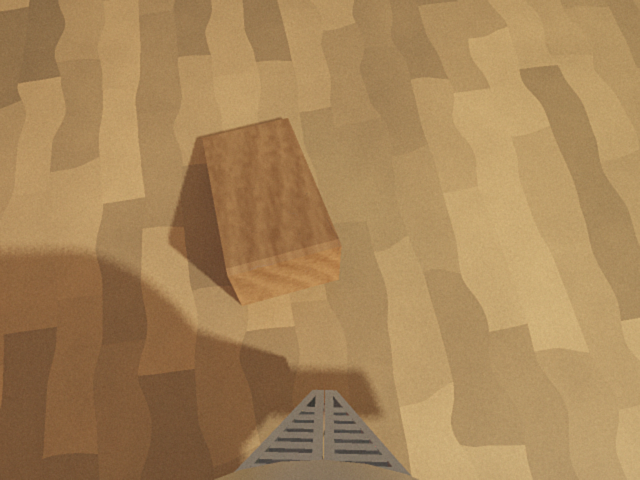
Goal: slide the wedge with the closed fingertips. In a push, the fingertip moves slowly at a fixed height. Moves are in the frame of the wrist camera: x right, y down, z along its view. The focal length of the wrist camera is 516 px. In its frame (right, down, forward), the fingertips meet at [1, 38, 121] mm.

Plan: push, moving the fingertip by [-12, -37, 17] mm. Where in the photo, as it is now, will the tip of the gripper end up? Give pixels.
[278, 241]

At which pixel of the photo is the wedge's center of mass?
[270, 215]

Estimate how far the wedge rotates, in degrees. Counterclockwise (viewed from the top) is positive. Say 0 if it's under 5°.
0

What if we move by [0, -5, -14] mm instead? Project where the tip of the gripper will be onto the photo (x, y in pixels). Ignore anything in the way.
[324, 397]
